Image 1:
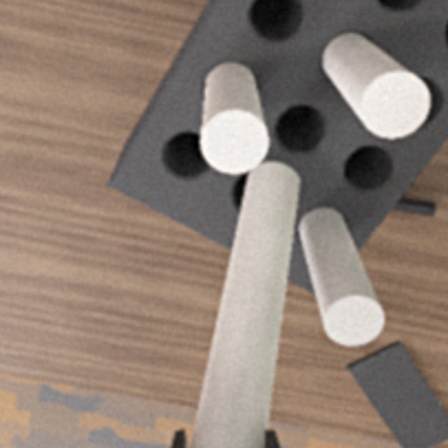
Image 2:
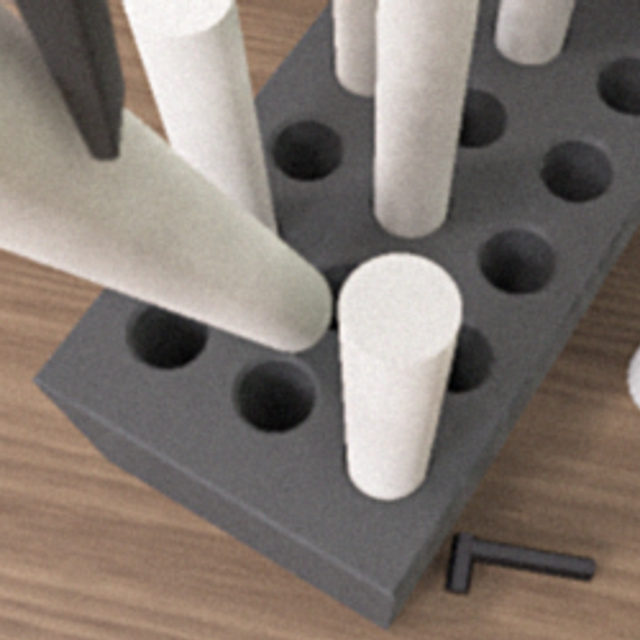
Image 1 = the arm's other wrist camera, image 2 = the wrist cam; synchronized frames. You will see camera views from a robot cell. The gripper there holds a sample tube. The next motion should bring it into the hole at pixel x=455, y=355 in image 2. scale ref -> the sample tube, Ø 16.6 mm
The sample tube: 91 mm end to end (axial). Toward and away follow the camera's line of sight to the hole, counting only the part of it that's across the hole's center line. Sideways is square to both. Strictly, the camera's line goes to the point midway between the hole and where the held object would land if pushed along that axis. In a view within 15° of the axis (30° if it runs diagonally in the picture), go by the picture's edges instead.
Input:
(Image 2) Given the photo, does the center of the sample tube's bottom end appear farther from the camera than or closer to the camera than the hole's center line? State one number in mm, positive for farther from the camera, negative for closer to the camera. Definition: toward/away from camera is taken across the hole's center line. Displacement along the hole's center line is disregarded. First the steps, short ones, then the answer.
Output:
Image 2: tip at (293, 308), hole at (455, 355)
Image 1: tip at (274, 177), hole at (368, 169)
Let g be the gap along the axis, d the offset away from image 2's camera, and s the offset to the right in image 2
s ≈ -34.2 mm
In image 2 it looks 2.1 mm out along the axis: 0.54 g + 0.83 d + 0.17 s = 2.1
In image 1 it looks -12.7 mm out along the axis: 0.46 g - 0.73 d + 0.5 s = -12.7
Solving: g = 12.2 mm, d = 1.6 mm
Answer: 1.6
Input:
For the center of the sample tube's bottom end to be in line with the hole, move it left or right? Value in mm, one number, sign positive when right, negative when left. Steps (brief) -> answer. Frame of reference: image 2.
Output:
Tip at (293, 308), hole at (455, 355)
Gap along the axis ≈ 12.2 mm
Pushed straight in, it lands at (299, 343)
Its miss has a component of 156.4 px left
Scale that way ≈ 4.57 px/mm
Offset = 156.4 / 4.57 = 34.2 mm
Answer: 34.2
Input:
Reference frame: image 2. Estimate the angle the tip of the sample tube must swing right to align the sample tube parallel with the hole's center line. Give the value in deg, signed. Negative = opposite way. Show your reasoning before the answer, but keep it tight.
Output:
Tip at (293, 308)
50 mm back along its center line: (172, 237)
If it were straight, that would be at (250, 57)
The difference has a component of 75.0 px left
At about 7.86 px/mm, that's 75.0 / 7.86 = 9.5 mm
Its tail end leans asin(9.5 / 50) = 11° that way, so its tip points right
Answer: -11
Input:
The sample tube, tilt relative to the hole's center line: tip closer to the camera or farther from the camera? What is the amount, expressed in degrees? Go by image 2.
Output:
Farther, 26°
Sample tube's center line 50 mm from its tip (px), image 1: (249, 319)
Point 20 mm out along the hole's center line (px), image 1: (384, 194)
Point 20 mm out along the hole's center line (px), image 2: (469, 295)
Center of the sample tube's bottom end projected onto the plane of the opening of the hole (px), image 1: (271, 162)
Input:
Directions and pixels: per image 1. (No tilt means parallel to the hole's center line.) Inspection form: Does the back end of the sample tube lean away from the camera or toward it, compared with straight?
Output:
The back end leans 19° away from the camera.
